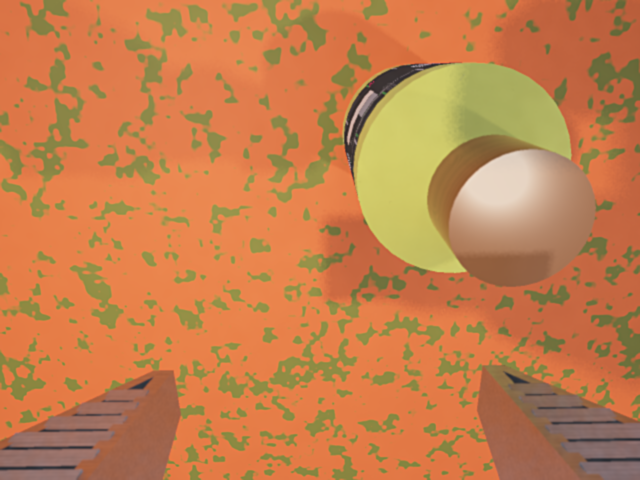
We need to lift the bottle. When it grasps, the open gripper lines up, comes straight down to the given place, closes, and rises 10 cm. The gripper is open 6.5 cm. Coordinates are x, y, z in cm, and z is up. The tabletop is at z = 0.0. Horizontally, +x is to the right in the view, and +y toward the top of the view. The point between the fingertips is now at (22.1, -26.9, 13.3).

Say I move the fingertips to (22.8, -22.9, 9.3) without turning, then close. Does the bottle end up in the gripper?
No
